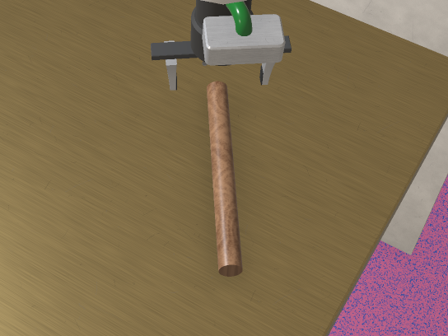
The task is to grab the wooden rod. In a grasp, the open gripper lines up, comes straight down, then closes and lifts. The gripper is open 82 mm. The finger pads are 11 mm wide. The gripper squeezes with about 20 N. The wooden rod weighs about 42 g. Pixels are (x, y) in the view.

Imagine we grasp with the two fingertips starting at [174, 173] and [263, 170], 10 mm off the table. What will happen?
It's held firmly, and lifts cleanly.
